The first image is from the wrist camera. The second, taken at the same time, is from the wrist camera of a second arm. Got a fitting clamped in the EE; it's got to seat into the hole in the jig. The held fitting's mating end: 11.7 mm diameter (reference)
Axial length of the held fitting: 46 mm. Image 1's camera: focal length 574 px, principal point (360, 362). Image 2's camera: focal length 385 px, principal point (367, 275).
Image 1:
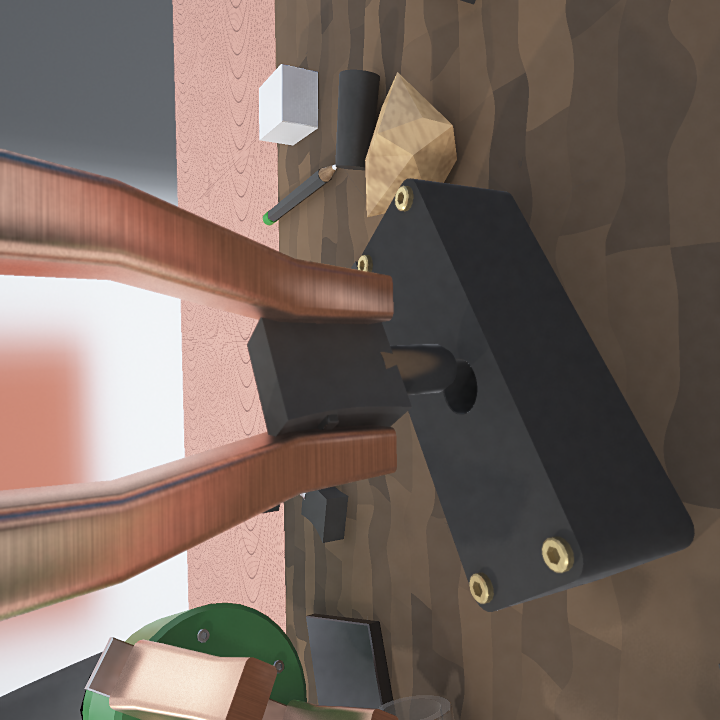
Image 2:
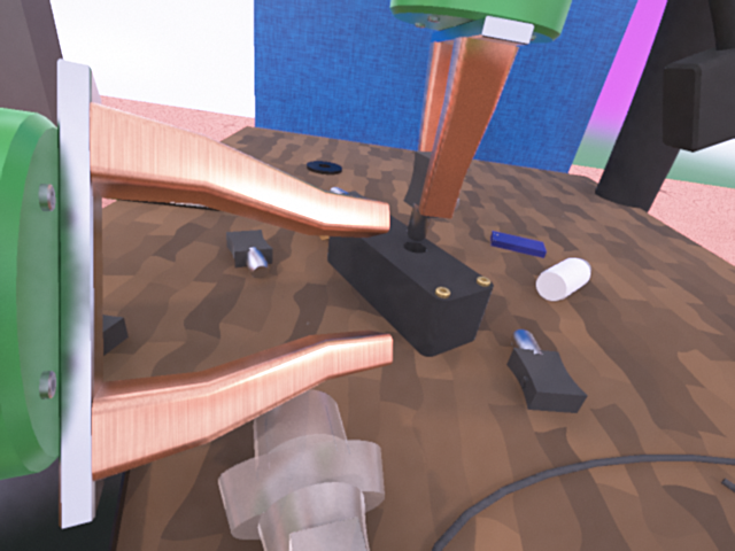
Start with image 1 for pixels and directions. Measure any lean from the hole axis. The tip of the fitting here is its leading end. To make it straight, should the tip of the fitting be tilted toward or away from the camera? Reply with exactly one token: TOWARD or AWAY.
TOWARD

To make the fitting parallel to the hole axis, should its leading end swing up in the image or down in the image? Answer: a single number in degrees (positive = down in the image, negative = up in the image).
1

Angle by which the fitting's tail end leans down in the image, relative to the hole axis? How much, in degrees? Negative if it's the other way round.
1

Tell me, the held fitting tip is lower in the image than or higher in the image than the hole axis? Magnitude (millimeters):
4.9 mm higher

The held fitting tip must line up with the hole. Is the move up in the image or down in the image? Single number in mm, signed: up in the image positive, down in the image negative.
-4.9

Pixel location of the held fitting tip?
(445, 367)

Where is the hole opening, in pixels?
(459, 386)

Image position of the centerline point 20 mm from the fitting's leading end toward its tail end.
(374, 372)

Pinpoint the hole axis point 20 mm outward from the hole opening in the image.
(389, 391)

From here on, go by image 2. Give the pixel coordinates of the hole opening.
(415, 247)

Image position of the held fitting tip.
(415, 237)

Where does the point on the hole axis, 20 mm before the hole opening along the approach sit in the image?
(422, 214)

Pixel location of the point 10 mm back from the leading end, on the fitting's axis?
(419, 221)

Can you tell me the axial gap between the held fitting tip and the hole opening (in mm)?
4.0

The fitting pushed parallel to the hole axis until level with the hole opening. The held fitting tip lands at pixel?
(414, 243)

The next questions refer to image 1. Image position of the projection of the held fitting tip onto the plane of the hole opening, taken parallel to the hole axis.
(458, 366)

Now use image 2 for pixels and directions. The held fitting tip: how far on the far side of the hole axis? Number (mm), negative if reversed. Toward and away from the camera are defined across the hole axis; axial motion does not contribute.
4.8

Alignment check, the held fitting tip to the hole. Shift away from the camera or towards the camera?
Towards
